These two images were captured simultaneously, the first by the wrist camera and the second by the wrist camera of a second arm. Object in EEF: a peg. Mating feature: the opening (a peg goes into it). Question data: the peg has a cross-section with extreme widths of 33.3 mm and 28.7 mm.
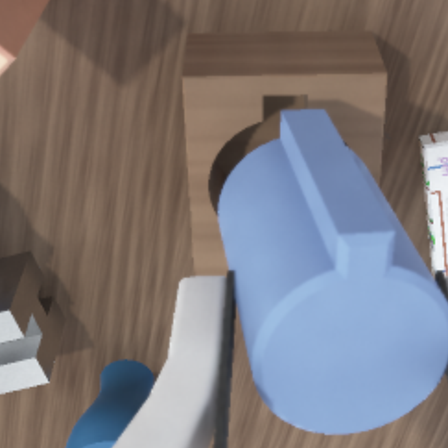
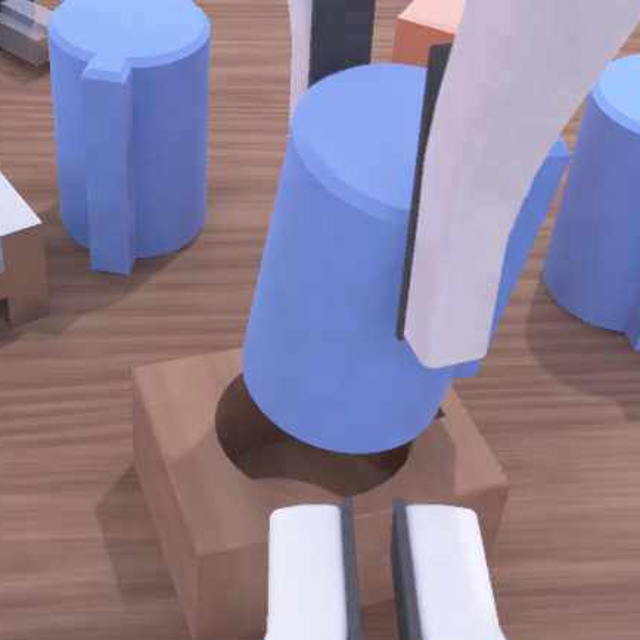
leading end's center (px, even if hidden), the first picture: (296, 204)
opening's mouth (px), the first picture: (284, 186)
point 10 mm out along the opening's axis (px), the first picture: (287, 215)
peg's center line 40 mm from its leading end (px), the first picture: (350, 341)
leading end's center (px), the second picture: (341, 375)
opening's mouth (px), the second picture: (315, 422)
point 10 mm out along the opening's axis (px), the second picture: (320, 373)
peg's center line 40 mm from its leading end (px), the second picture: (409, 159)
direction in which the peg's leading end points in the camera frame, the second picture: [-0.17, 0.64, 0.75]
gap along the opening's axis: 10.5 mm
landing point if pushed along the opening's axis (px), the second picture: (334, 426)
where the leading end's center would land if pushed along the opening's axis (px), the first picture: (293, 175)
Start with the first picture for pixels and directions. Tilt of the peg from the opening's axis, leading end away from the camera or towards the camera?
away
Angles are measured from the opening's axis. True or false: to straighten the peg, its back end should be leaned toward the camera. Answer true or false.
false
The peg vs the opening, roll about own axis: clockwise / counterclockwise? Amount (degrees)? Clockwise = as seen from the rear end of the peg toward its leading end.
clockwise, 2.5 degrees
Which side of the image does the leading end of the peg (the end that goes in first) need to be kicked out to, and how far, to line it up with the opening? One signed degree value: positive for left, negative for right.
-7.8°
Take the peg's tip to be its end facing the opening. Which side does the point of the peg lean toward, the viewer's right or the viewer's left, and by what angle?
The viewer's left, 7.8°
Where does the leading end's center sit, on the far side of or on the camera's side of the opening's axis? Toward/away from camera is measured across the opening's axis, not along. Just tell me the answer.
camera's side
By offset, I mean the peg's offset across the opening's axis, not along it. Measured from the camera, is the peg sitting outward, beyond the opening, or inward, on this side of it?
Inward
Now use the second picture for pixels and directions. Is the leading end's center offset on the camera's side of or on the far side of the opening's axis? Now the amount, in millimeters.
camera's side, 0.4 mm
